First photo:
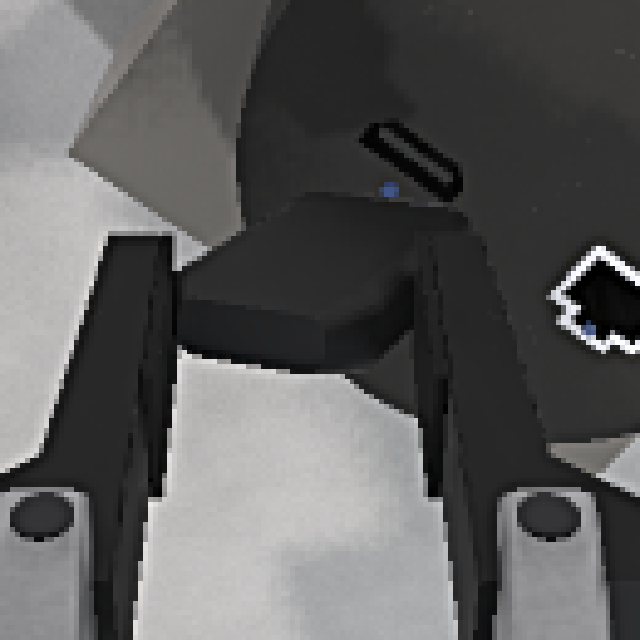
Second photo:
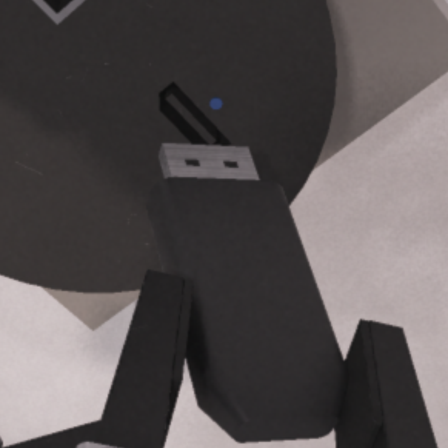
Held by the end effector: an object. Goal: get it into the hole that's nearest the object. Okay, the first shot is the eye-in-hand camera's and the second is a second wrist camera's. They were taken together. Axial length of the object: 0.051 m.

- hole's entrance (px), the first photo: [415, 158]
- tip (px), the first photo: [403, 217]
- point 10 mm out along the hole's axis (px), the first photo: [415, 193]
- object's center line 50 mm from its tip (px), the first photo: [253, 334]
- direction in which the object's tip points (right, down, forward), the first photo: [0.33, -0.25, 0.91]
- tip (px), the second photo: [201, 154]
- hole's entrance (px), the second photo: [191, 122]
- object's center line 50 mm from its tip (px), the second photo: [285, 424]
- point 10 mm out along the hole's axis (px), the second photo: [191, 150]
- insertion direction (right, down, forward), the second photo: [-0.05, -0.61, 0.79]
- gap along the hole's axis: 13.5 mm
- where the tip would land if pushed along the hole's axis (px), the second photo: [201, 115]
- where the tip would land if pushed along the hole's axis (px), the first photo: [404, 169]

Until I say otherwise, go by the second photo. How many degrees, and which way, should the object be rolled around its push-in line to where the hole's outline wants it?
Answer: 35.9° clockwise.

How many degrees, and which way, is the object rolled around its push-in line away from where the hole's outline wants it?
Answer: 35.9° counterclockwise.

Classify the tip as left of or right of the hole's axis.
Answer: right

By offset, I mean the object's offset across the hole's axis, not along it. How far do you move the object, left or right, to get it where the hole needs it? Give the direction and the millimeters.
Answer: 1.6 mm left

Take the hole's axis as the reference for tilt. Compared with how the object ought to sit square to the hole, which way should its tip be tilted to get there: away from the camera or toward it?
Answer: Away from the camera

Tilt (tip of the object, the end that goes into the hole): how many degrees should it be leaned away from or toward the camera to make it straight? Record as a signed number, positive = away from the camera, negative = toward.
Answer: 17.0°

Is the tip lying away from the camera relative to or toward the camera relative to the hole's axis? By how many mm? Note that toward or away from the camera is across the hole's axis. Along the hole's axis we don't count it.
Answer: toward, 1.1 mm

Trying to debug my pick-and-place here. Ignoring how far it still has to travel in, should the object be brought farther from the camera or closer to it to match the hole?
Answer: Farther

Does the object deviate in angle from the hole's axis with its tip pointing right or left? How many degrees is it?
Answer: left, 12.1°

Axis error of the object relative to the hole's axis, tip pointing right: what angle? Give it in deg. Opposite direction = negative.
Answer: -12.1

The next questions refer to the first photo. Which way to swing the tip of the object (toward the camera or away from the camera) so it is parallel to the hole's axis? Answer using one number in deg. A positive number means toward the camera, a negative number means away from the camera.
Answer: 14.3

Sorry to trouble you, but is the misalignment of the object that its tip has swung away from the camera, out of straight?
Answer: Yes
